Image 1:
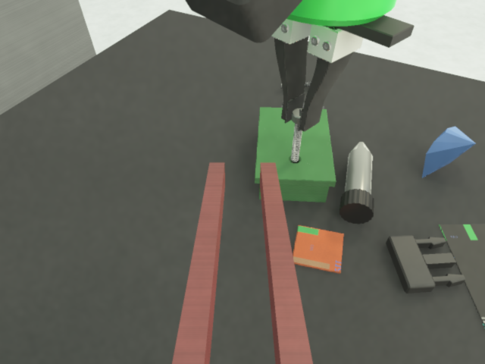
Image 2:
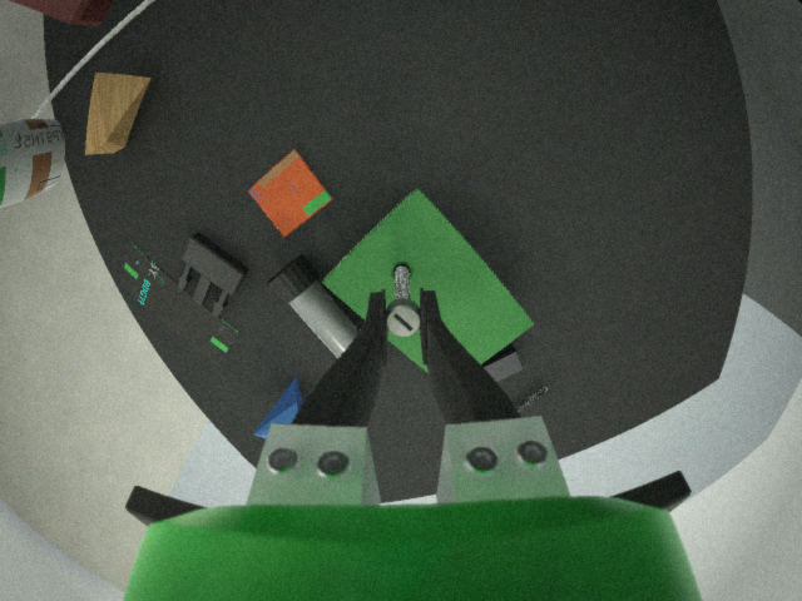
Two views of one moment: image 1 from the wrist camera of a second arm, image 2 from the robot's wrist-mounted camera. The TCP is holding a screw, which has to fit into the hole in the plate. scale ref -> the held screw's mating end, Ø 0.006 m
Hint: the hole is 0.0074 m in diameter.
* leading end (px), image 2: [401, 271]
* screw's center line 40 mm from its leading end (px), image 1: [299, 117]
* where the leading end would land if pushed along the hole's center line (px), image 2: [401, 271]
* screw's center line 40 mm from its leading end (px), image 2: [403, 316]
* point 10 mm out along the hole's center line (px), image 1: [296, 149]
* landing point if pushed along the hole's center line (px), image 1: [294, 159]
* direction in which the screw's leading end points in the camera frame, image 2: [0.00, -0.47, 0.88]
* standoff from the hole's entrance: 0.2 mm
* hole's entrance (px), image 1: [294, 159]
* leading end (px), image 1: [294, 159]
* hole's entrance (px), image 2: [401, 272]
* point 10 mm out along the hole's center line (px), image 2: [402, 281]
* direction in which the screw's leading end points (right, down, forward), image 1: [0.02, 0.68, 0.73]
